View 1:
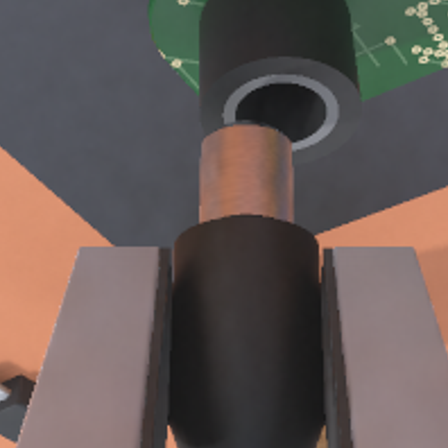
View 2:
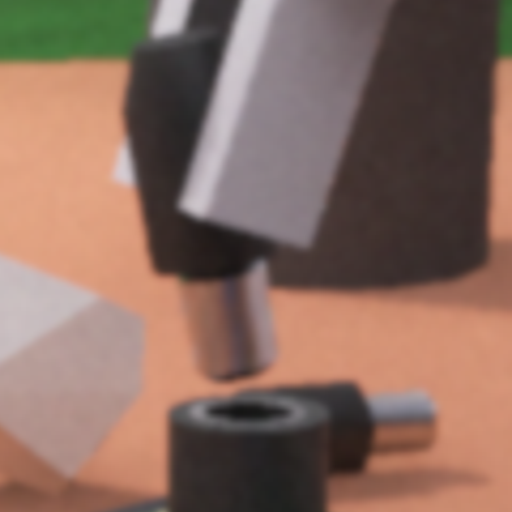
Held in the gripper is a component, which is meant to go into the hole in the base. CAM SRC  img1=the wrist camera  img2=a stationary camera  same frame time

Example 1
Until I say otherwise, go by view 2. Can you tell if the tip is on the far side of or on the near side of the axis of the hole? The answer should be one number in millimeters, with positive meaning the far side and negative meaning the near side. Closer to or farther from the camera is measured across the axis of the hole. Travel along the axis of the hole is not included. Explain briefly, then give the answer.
View 2: tip at x=239, y=374, hole at x=248, y=412
View 1: tip at x=246, y=136, hole at x=281, y=114
Let g be the gap along the axis, d the offset away from view 2's camera, and s the offset to the right in view 2
s ≈ -1.1 mm
In view 2 it looks 4.4 mm out along the axis: 0.97 g + 0.23 d = 4.4
In view 1 it looks -4.1 mm across the axis (right is positive): -0.92 d + 0.39 s = -4.1
Solving: g = 3.6 mm, d = 4.0 mm
So: 4.0
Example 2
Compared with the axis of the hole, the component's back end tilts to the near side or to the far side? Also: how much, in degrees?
2° to the near side
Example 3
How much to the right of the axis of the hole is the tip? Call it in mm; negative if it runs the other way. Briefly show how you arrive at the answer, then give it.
Tip at x=239, y=374, hole at x=248, y=412
Gap along the axis ≈ 3.6 mm
Pushed straight in, it lands at x=238, y=404
Its miss has a component of 9.5 px left
Scale that way ≈ 8.56 px/mm
Offset = 9.5 / 8.56 = 1.1 mm
So: -1.1
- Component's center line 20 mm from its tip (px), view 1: x=246, y=300
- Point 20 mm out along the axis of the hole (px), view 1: x=290, y=254
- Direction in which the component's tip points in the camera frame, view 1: [0.00, -0.83, 0.55]
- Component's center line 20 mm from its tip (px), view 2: x=208, y=208
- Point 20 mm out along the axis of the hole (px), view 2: x=250, y=241
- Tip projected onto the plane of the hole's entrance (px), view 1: x=245, y=113
